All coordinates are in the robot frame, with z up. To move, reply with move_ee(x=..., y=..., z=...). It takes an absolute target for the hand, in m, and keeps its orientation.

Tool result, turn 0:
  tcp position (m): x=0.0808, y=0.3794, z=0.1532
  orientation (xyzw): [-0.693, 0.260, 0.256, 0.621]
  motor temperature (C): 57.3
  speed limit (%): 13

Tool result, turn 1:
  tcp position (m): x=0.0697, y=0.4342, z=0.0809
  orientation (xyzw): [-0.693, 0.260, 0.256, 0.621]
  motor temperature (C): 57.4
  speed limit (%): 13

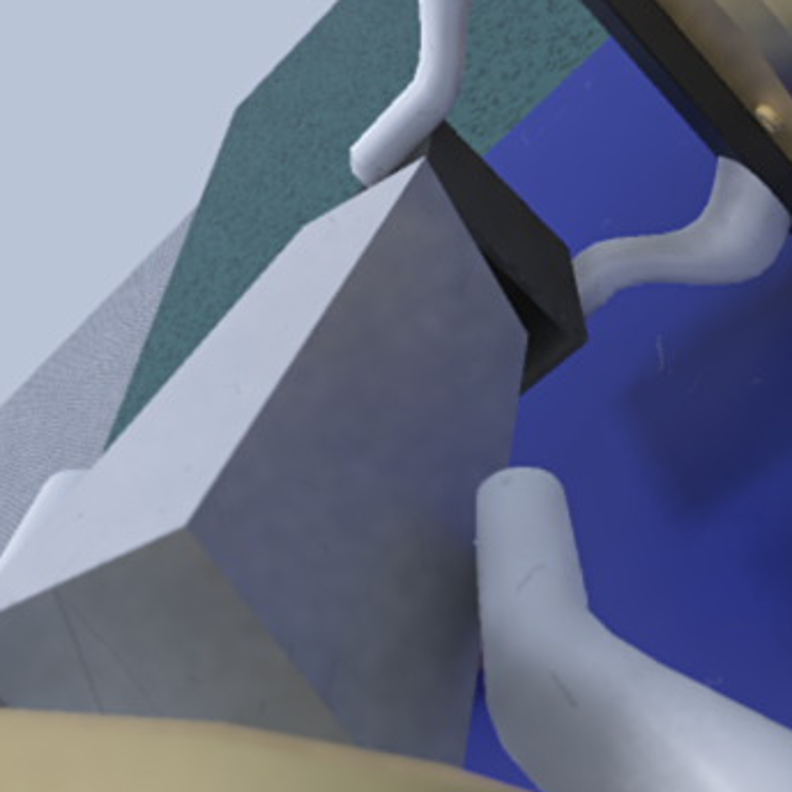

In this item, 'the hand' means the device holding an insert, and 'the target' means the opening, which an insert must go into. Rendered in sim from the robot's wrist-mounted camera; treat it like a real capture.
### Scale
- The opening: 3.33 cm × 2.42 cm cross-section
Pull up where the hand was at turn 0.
x=0.0808, y=0.3794, z=0.1532
